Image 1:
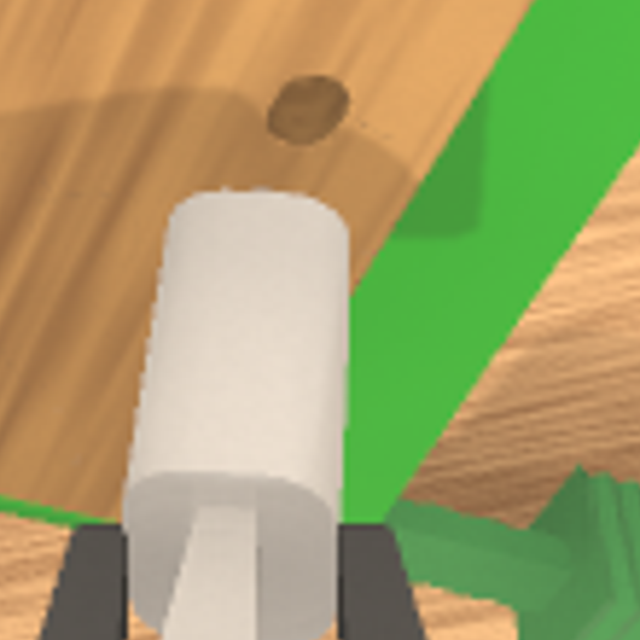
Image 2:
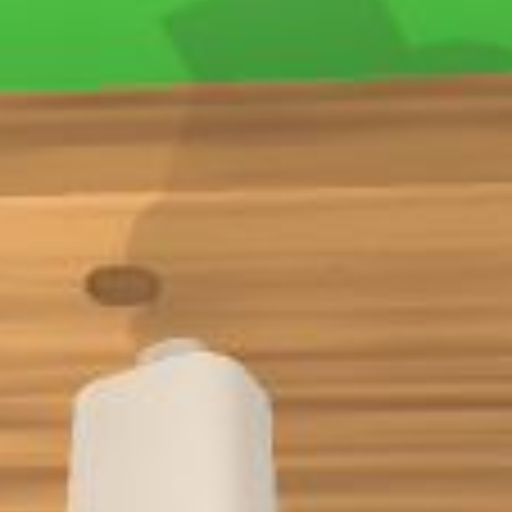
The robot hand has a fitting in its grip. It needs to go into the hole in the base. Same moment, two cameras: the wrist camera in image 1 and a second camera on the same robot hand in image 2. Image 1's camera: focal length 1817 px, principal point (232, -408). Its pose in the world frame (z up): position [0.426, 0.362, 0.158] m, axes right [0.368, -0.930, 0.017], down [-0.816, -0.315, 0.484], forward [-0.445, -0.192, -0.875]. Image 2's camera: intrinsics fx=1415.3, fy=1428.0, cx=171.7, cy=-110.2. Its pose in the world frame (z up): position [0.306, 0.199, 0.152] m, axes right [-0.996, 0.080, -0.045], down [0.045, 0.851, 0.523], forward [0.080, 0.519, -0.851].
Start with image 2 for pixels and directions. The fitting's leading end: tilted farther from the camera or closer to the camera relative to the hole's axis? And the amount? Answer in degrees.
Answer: Closer, 6°
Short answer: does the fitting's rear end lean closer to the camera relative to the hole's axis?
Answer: No
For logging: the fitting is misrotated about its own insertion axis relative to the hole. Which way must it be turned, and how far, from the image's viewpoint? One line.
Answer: clockwise 23 degrees
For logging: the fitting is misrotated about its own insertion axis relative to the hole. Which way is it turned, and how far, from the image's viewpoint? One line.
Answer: counterclockwise 23 degrees
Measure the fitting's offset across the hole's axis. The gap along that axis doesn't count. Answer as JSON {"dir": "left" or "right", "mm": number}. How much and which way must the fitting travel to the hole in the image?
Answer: {"dir": "left", "mm": 5.8}
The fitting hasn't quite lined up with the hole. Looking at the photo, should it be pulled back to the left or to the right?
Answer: It should be pulled back to the left.
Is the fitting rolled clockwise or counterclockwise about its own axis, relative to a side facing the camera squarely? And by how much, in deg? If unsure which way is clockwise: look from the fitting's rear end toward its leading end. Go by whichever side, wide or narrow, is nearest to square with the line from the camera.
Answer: Counterclockwise, 29°
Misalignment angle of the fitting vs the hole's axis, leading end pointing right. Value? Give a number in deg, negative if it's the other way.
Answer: -2
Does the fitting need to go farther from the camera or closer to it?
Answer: Closer to the camera, by 1.0 mm.
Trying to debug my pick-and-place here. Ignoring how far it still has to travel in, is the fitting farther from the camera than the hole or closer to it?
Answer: Farther
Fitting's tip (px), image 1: (264, 222)
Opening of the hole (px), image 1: (307, 112)
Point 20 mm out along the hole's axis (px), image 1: (322, 310)
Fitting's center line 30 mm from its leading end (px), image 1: (229, 567)
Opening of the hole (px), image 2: (123, 287)
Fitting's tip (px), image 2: (173, 355)
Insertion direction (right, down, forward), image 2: [0.05, -0.52, 0.85]
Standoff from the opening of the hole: 0.76 cm
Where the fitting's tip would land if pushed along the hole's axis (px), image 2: (176, 298)
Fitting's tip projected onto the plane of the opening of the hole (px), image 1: (262, 151)
